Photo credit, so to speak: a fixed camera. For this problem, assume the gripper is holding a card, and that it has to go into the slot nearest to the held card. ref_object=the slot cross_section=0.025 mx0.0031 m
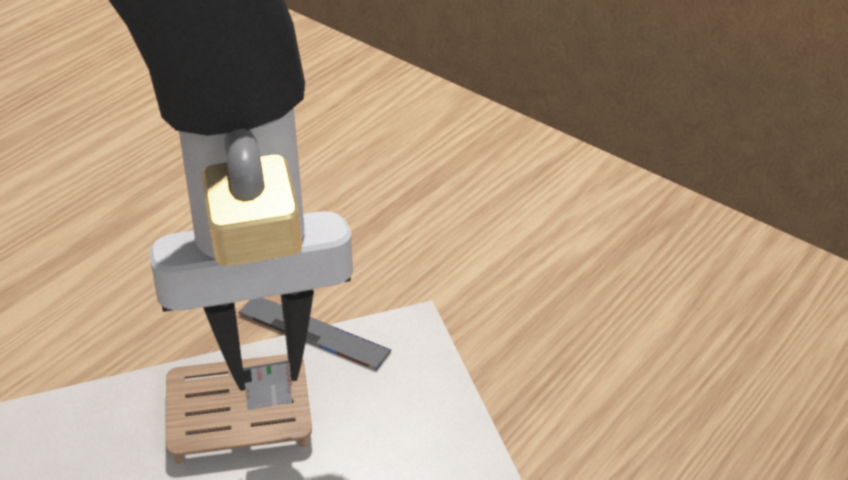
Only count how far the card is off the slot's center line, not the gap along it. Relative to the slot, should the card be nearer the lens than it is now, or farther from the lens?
Farther
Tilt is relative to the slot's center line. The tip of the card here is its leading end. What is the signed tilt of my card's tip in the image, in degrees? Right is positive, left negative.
-2°
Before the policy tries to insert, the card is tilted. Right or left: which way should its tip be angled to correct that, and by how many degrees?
Right, 2 degrees
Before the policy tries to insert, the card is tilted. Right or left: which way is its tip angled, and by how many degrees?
Left, 2 degrees
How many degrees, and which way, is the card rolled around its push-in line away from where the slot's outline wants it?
5° counterclockwise.
